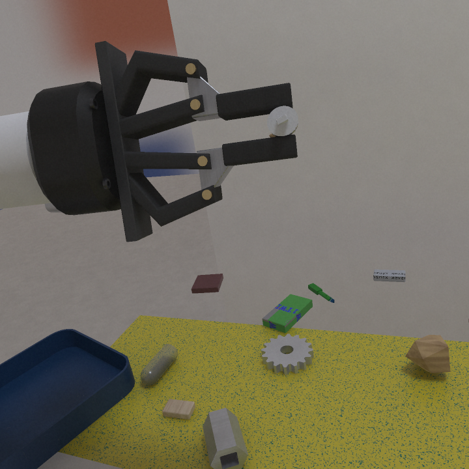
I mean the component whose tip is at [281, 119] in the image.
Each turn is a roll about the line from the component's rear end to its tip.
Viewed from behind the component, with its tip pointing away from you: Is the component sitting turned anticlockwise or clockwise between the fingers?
clockwise

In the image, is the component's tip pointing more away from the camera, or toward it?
toward
